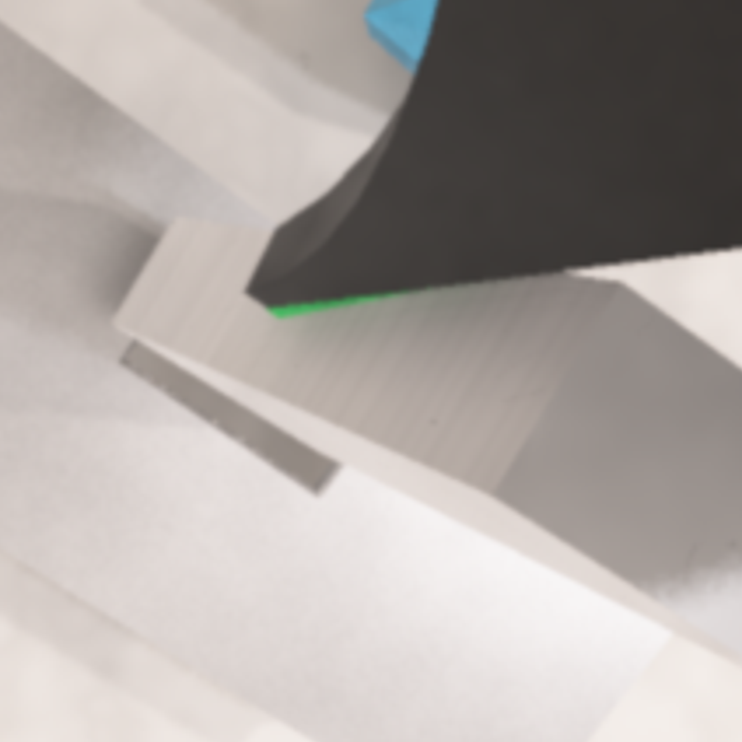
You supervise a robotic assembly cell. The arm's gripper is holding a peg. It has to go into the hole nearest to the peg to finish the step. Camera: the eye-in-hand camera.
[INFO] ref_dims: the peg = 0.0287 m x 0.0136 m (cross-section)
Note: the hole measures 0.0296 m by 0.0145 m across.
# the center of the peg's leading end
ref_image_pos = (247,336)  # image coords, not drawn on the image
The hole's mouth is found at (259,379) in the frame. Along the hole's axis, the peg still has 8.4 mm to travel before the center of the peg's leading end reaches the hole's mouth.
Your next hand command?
Tilt the peg's back end 6 deg left and 4 deg down in the image, pivoting on its tip. Roll it 3 deg clockwise, as seen from its back end. Shift the peg 3 mm right and 7 mm down in the image. Then guide it straight in.
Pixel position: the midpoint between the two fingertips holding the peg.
(427,376)
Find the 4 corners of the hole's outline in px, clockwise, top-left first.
(196,259), (389,397), (318,493), (124,361)
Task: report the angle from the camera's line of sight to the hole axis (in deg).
18 deg
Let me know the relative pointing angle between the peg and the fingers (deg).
13 deg
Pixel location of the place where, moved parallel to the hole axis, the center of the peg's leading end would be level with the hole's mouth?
(231,323)
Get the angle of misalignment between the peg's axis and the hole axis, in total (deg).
7 deg
